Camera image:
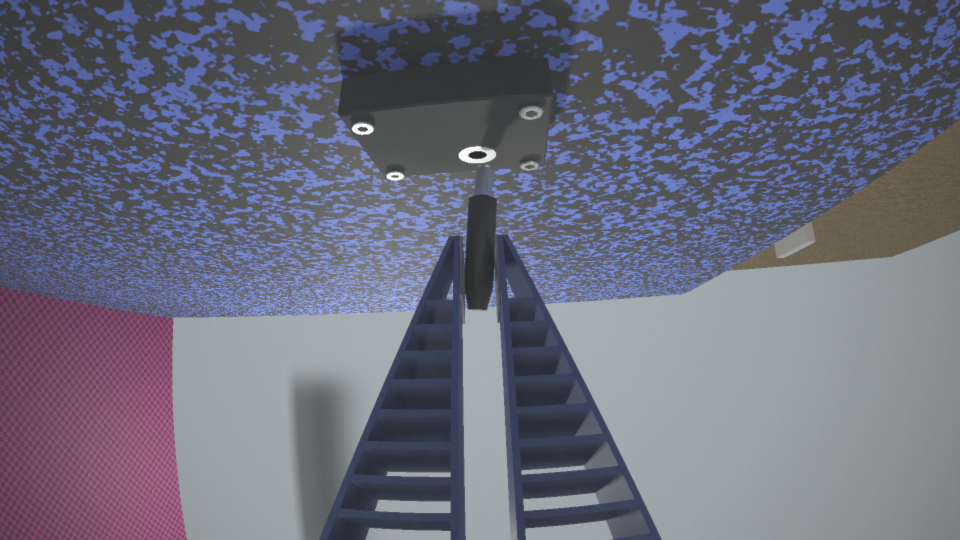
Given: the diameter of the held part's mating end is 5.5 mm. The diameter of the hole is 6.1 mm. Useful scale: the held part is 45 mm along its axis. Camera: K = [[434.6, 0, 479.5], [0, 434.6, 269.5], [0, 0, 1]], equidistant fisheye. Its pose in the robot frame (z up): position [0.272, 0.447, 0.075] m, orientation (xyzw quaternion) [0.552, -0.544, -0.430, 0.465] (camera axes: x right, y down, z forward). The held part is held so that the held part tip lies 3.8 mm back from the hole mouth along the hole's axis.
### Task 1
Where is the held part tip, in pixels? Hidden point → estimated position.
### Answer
(484, 166)
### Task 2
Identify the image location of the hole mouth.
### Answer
(477, 155)
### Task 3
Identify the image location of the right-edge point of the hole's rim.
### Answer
(487, 154)
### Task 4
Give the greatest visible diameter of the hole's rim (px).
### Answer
19
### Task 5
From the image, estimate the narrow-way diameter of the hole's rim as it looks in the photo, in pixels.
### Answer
8
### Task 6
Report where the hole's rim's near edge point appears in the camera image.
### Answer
(477, 150)
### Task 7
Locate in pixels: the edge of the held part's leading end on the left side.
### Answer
(478, 166)
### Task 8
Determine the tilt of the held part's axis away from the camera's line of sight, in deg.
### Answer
68
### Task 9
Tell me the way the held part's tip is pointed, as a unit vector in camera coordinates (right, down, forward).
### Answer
[0.05, -0.99, 0.15]
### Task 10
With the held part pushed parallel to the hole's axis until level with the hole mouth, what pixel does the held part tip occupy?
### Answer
(483, 156)
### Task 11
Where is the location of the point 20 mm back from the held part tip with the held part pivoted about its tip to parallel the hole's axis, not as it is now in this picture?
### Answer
(486, 227)
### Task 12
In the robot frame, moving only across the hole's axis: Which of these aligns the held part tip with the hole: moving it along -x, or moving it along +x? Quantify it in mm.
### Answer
0.8 mm +x
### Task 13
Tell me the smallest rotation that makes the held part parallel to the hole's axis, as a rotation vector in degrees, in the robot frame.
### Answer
[4, 3, 0]
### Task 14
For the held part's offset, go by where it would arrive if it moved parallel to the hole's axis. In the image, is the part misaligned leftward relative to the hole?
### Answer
No
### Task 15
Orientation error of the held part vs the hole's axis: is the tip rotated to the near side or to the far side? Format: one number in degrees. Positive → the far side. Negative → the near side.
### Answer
-3
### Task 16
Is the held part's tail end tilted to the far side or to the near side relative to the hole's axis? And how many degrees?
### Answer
3° to the far side
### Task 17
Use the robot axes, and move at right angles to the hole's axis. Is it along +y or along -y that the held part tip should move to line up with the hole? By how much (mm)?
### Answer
2.1 mm +y
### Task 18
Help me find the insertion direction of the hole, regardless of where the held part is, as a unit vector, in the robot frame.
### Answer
[0.00, 0.00, -1.00]
